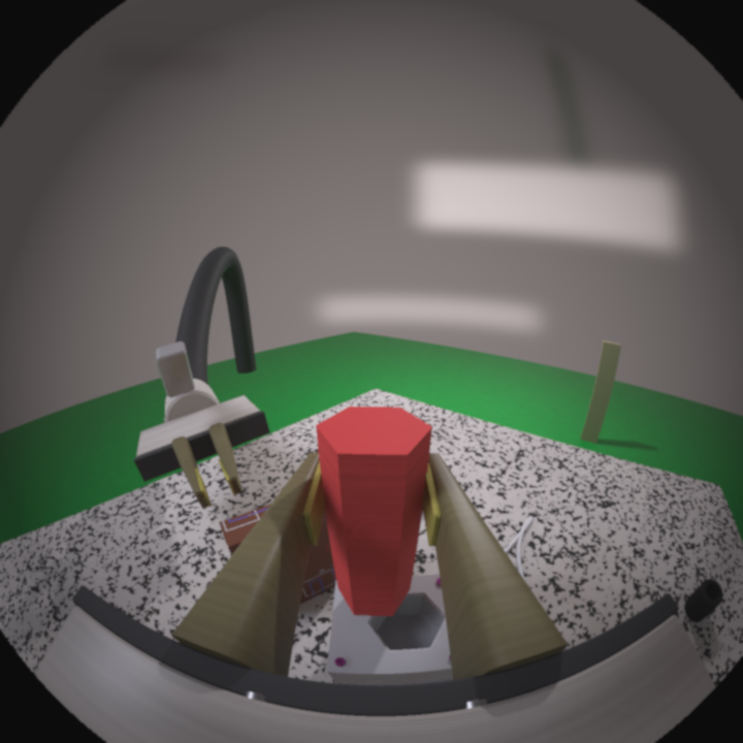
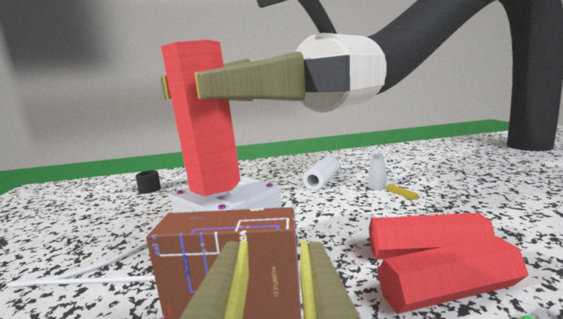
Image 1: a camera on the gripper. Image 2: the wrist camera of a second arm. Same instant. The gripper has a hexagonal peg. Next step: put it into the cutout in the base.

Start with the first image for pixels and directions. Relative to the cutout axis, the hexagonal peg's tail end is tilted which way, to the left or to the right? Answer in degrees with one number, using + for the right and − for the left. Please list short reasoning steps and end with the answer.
Tip at (374, 589)
50 mm back along its center line: (373, 524)
If it were straight, that would be at (371, 527)
The difference has a component of 1.5 px to the right
At about 2.73 px/mm, that's 1.5 / 2.73 = 0.5 mm
Its tail end leans asin(0.5 / 50) = 1° that way, so its tip points to the left
So: 1
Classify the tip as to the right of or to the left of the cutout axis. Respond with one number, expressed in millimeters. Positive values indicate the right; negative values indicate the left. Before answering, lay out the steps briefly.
Tip at (374, 589), cutout at (408, 620)
Gap along the axis ≈ 9.7 mm
Pushed straight in, it lands at (374, 598)
Its miss has a component of 35.2 px to the left
Scale that way ≈ 2.05 px/mm
Offset = 35.2 / 2.05 = 17.2 mm
So: -17.2
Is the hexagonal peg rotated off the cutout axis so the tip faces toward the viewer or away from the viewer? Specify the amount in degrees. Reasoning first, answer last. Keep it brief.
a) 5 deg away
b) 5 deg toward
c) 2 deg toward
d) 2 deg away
If it were straight, the hexagonal peg would be seen about 28° from end-on
It's seen about 30° from end-on
Its tail end leans 30 - 28 = 2° away from the viewer, so its tip points toward the viewer
So: c
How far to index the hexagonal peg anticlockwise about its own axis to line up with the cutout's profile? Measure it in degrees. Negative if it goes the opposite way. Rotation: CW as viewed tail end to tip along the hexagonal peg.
1
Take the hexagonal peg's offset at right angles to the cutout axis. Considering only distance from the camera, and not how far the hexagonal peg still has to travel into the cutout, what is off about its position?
It is too far from the camera
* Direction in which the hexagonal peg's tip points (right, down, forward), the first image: [-0.01, 0.95, 0.30]
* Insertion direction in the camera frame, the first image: [0.00, 0.95, 0.33]
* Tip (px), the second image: (215, 185)
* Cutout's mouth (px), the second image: (219, 188)
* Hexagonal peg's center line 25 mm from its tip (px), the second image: (209, 150)
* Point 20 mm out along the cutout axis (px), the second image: (216, 162)
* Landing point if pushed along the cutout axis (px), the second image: (217, 198)
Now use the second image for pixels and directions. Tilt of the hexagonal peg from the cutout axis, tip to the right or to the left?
Right
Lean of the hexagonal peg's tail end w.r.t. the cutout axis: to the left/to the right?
Left
